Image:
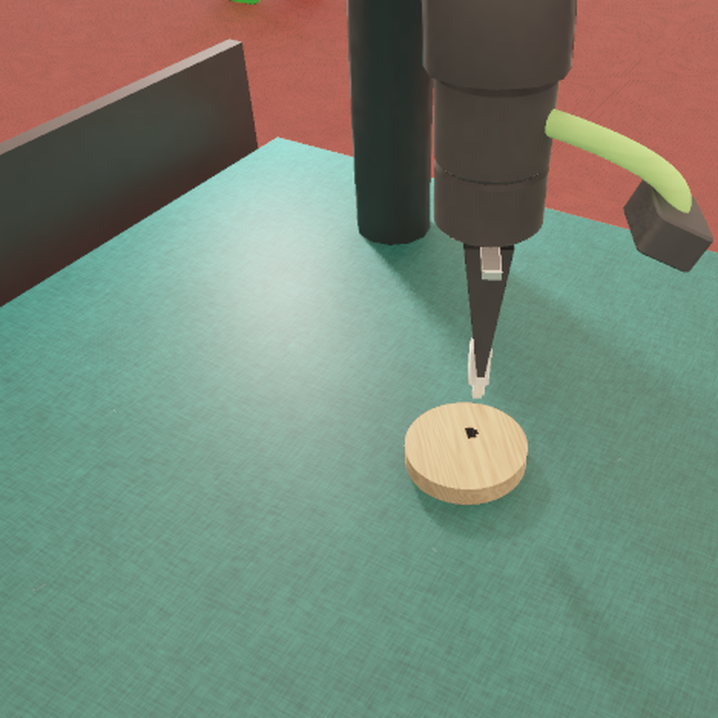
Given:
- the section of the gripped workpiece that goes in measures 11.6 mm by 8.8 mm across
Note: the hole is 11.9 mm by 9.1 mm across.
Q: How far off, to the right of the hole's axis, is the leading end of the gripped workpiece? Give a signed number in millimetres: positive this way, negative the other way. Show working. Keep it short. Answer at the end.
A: Bottom at (476,393), hole at (470,432)
Gap along the axis ≈ 37.7 mm
Pushed straight in, it lands at (474,430)
Its miss has a component of 3.6 px to the right
Scale that way ≈ 1.31 px/mm
Offset = 3.6 / 1.31 = 2.7 mm
So: 2.7
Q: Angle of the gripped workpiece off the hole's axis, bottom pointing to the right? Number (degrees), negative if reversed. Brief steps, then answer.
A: Bottom at (476,393)
10 mm back along its center line: (477,382)
If it were straight, that would be at (477,382)
The difference has a component of 0.4 px to the right
At about 1.39 px/mm, that's 0.4 / 1.39 = 0.3 mm
Its top leans asin(0.3 / 10) = 2° that way, so its bottom points to the left
So: -2
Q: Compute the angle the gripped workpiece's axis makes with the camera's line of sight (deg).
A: 47
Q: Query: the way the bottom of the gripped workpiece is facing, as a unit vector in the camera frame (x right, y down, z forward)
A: [-0.04, 0.69, 0.72]
